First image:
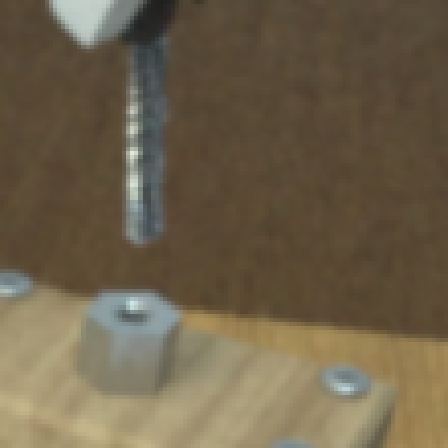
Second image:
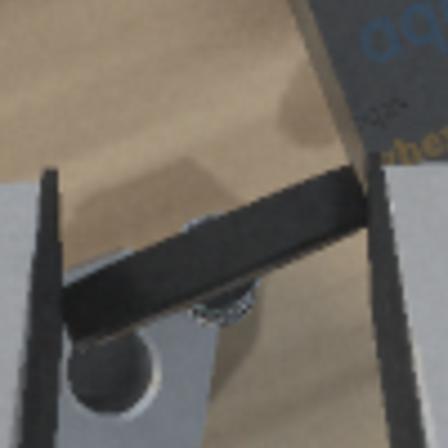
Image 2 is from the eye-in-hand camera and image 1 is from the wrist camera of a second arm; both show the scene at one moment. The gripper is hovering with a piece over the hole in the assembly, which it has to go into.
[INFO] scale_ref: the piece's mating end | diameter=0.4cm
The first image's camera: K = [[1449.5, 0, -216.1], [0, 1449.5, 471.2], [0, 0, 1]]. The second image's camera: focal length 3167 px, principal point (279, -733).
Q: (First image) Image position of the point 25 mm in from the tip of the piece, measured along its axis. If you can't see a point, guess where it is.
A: (149, 31)
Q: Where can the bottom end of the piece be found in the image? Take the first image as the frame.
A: (143, 235)
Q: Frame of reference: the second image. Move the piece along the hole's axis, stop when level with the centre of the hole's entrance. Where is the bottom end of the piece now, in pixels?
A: (203, 282)
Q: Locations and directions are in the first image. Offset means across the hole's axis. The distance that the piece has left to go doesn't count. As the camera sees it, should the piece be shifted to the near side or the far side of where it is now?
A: the near side
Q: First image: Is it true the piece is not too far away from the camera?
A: No
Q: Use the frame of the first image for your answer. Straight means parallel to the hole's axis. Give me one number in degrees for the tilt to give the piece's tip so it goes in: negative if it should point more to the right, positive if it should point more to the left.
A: +6°
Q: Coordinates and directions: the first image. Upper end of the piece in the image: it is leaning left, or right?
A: left
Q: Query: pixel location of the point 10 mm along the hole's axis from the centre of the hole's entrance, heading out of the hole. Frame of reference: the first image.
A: (144, 236)
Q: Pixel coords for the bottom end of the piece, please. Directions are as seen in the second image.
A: (216, 285)
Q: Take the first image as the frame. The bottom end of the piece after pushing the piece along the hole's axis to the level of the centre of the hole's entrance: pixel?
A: (135, 289)
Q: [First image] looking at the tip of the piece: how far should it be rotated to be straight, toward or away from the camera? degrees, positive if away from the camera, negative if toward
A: -2°
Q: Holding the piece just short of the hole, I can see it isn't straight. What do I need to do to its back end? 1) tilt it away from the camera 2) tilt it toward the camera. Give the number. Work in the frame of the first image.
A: 1
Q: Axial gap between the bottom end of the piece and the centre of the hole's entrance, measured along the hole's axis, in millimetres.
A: 7 mm
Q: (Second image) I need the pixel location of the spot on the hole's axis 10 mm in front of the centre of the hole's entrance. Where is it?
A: (123, 379)
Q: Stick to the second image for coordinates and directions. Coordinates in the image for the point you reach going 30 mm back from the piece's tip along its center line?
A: (215, 256)
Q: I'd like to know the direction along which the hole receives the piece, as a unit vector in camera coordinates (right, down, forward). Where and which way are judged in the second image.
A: [-0.11, 0.29, 0.95]
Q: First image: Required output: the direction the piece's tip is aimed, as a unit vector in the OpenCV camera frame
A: [0.12, 0.81, 0.58]
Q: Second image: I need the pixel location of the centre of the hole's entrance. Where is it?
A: (110, 369)
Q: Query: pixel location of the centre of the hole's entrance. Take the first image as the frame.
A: (133, 312)
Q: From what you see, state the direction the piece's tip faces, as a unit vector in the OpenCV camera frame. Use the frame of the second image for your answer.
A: [-0.02, 0.34, 0.94]
